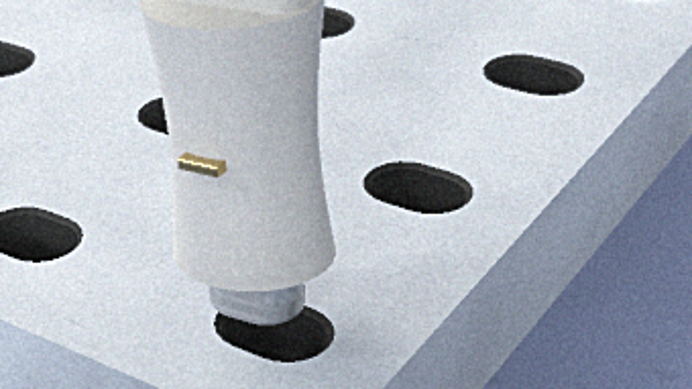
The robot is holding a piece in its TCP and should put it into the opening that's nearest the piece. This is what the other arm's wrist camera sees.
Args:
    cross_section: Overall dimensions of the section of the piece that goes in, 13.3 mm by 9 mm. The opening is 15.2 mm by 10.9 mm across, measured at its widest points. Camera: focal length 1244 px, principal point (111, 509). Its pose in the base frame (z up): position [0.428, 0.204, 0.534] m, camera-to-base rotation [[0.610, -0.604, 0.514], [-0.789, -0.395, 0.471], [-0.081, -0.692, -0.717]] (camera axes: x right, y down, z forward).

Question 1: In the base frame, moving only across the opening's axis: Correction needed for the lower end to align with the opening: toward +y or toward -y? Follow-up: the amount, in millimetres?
2 mm -y
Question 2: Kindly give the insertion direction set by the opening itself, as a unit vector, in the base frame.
[0.00, 0.00, -1.00]
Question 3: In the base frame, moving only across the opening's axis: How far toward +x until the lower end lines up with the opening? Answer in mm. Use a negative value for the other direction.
1
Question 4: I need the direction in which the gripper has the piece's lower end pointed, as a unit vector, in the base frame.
[-0.01, -0.10, -1.00]
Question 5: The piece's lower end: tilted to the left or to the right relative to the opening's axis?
right
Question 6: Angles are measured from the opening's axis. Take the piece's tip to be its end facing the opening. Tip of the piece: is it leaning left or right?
Right.
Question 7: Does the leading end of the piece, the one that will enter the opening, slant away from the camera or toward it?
toward
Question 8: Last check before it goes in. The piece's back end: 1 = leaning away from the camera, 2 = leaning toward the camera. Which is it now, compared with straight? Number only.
1
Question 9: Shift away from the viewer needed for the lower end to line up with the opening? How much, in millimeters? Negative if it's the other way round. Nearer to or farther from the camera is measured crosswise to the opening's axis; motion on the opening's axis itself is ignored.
0
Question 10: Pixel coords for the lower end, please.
(257, 302)
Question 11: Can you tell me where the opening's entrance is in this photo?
(273, 327)
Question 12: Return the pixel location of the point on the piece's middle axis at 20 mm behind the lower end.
(245, 164)
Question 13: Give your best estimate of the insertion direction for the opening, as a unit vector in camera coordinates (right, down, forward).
[0.08, 0.69, 0.72]
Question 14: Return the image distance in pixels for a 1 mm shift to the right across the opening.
7.5
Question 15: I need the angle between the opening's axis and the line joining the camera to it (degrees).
52
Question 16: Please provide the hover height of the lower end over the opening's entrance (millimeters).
4
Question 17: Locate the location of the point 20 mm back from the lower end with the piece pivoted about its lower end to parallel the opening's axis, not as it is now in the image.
(257, 169)
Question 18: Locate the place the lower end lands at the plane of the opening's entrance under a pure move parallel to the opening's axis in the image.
(257, 325)
